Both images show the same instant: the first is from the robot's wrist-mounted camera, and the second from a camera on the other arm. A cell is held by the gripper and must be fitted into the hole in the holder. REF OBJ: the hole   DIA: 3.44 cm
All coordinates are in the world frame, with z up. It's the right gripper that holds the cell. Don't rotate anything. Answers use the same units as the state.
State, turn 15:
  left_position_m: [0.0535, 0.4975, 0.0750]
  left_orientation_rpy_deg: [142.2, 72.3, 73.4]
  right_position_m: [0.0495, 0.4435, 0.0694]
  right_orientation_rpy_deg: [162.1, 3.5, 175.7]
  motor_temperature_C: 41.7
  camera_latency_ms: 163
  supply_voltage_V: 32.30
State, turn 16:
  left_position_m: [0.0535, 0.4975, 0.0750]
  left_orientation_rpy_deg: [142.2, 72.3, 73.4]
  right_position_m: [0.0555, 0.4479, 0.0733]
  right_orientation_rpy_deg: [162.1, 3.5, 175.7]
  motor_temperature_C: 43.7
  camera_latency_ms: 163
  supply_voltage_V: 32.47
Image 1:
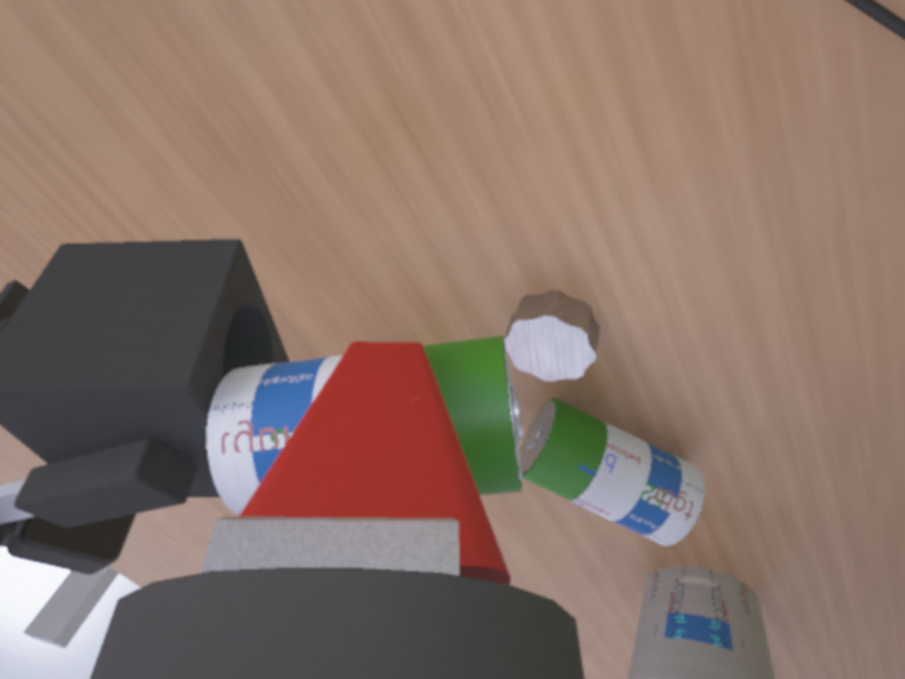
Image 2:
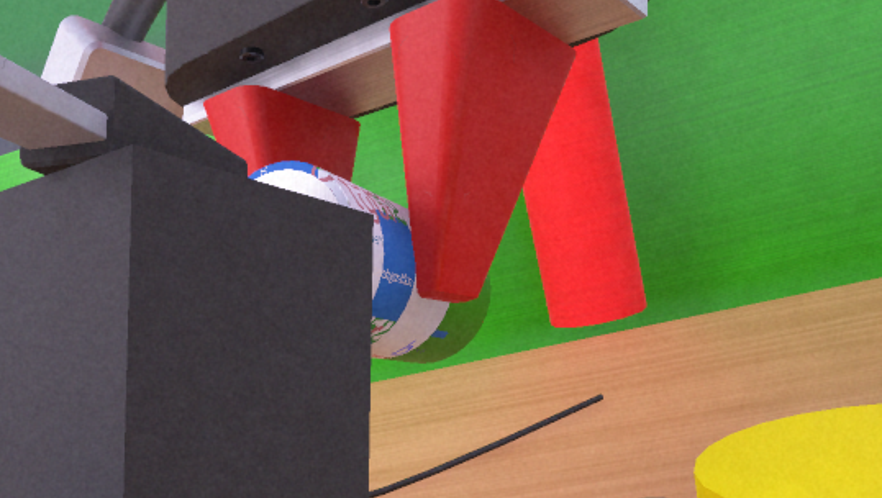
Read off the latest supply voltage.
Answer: 32.47 V

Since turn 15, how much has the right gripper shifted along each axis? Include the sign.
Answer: [0.0060, 0.0044, 0.0039]

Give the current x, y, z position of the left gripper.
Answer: [0.0535, 0.4975, 0.0750]
